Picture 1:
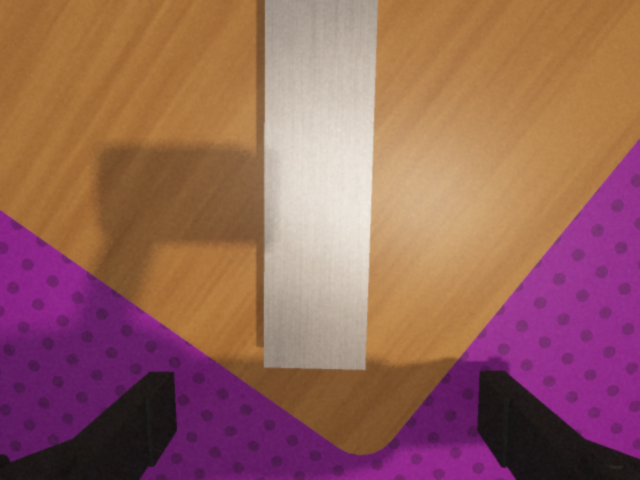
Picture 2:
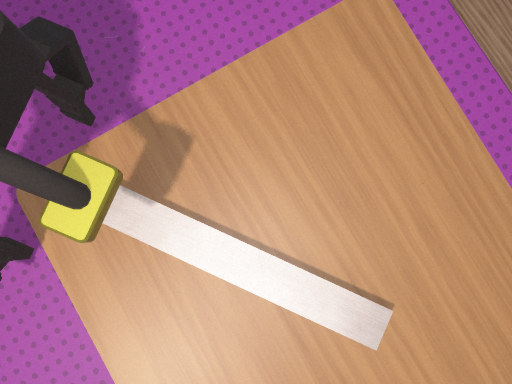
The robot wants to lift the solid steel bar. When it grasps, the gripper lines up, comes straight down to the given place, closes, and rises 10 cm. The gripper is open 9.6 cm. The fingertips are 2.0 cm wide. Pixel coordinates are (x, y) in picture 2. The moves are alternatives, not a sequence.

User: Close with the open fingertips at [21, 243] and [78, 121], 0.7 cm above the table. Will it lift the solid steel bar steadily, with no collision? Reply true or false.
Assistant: false

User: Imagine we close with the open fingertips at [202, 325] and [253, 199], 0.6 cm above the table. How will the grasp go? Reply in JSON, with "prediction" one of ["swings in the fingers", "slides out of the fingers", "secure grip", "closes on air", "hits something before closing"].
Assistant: {"prediction": "secure grip"}

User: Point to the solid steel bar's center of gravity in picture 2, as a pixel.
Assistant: [224, 256]

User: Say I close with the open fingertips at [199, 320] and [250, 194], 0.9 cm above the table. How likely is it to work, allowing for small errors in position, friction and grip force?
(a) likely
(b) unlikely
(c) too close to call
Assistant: a

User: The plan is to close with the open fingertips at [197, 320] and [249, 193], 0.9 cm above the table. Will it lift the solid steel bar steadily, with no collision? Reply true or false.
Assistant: true

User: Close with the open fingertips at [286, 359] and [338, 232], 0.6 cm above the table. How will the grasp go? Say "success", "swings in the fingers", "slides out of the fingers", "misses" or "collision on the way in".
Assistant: swings in the fingers

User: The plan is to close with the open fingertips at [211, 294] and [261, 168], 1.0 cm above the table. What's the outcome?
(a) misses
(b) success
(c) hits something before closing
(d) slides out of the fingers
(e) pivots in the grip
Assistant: b

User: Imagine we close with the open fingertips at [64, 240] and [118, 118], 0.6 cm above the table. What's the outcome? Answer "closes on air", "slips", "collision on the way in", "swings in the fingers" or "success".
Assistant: swings in the fingers
